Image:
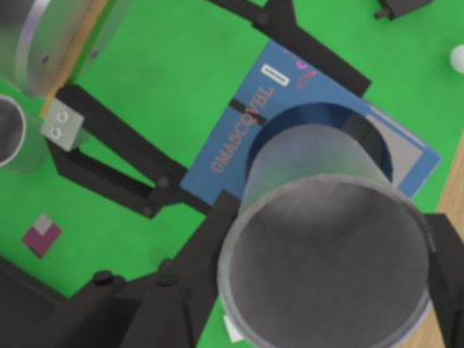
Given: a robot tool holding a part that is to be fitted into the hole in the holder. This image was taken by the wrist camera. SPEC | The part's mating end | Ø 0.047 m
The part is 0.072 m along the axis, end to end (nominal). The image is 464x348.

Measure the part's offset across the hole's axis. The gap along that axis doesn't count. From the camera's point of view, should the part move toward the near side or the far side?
Toward the near side.
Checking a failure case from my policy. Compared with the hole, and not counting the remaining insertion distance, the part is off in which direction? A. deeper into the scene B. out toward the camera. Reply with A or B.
A
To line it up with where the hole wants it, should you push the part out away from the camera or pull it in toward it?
Pull in
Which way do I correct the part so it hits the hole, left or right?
right
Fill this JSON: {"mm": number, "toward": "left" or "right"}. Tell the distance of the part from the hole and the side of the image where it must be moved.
{"mm": 3, "toward": "right"}
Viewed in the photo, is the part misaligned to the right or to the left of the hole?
Left
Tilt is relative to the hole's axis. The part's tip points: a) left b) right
a
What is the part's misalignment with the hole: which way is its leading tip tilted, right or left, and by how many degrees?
Left, 3 degrees
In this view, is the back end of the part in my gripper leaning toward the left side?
No
